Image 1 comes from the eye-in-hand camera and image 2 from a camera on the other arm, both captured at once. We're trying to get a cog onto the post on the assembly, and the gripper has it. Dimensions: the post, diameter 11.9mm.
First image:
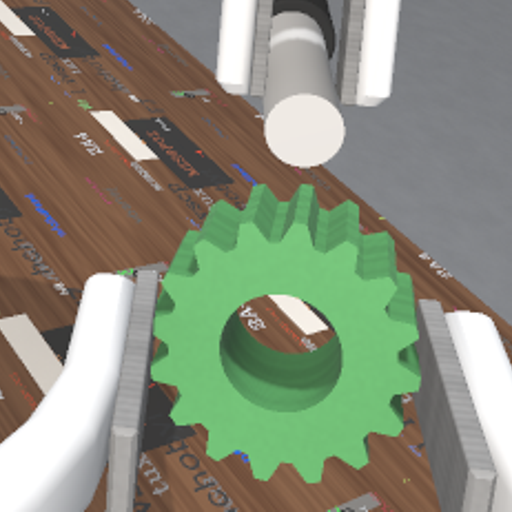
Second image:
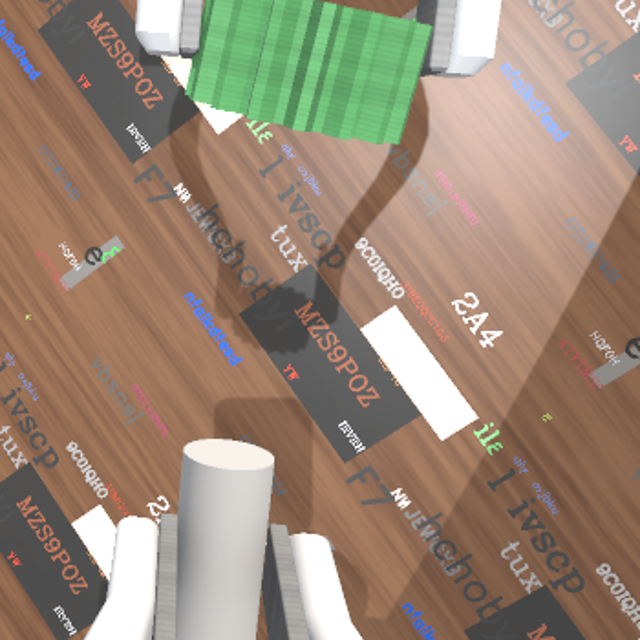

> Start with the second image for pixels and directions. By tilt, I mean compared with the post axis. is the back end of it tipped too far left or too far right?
right
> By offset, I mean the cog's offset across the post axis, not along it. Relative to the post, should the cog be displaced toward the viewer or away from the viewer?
Toward the viewer
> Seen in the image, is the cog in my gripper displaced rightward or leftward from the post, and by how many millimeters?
Rightward, 3.7 mm
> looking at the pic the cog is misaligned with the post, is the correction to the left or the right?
to the left
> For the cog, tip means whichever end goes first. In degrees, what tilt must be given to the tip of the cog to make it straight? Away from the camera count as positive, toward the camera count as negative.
-8.4°
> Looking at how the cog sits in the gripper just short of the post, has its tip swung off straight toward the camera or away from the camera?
Its tip has swung 8.4° away from the camera.
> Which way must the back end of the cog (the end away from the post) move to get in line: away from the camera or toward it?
Away from the camera
